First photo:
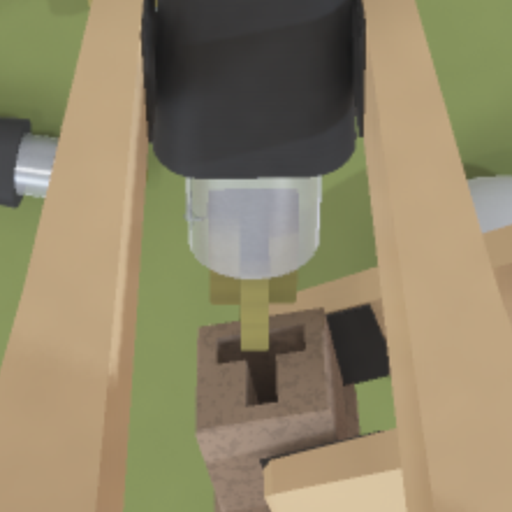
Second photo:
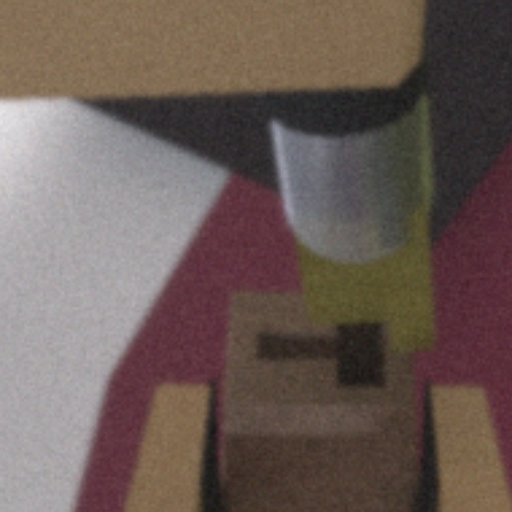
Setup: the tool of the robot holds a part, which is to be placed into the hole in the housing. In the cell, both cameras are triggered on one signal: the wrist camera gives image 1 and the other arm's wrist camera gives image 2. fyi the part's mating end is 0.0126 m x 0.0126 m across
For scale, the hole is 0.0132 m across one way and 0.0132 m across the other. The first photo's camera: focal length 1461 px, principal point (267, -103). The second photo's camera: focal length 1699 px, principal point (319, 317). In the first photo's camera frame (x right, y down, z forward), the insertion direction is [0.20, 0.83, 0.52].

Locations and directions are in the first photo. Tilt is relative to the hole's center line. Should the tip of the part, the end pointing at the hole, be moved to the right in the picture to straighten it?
Yes

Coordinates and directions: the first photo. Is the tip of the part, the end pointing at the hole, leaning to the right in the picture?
No

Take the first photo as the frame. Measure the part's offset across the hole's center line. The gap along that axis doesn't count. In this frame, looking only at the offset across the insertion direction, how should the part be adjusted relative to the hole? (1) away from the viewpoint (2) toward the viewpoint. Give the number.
2

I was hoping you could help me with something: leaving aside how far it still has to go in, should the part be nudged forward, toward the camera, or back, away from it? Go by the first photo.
forward

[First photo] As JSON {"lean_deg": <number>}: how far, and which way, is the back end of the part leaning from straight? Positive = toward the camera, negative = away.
{"lean_deg": 7.9}

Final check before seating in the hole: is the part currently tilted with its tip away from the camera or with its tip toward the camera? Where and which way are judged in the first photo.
It is tilted with its tip 7.9° away from the camera.

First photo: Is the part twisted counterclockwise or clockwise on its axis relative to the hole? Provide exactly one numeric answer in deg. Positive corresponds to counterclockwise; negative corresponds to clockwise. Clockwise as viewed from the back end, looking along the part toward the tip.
-0.2
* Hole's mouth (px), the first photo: (261, 366)
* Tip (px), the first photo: (253, 314)
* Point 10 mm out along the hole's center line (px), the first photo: (246, 318)
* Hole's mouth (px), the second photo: (320, 345)
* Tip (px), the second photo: (371, 307)
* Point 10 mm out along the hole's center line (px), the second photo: (320, 268)
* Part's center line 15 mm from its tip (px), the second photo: (359, 206)
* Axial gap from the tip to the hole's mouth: 5.0 mm
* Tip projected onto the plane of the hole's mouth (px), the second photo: (370, 346)
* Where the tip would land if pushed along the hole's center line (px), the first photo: (260, 338)
